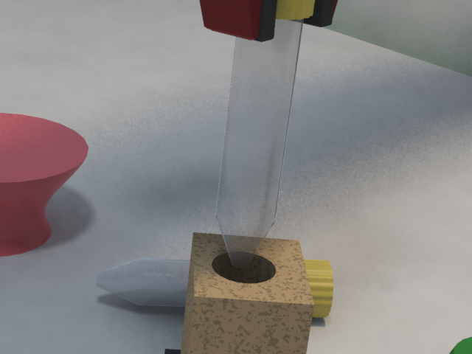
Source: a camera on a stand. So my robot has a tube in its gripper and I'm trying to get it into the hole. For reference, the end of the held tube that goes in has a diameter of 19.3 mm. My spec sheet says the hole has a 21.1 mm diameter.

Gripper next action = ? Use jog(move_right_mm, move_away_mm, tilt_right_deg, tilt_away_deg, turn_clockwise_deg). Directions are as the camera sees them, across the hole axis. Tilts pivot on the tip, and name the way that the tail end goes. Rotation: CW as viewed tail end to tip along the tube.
jog(1.6, -1.0, 0, 0, 0)
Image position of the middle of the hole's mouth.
(243, 267)
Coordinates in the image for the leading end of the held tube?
(239, 264)
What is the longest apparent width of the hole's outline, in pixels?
65
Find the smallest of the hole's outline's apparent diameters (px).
31
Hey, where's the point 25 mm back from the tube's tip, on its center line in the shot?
(248, 195)
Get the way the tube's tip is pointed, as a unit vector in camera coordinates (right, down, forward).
[-0.11, 0.92, 0.39]
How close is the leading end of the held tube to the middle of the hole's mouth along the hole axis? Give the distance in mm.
0 mm
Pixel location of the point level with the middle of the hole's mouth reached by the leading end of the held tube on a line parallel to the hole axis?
(239, 265)
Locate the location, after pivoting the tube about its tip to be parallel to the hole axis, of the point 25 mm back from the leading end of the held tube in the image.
(248, 195)
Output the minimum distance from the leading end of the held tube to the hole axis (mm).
2
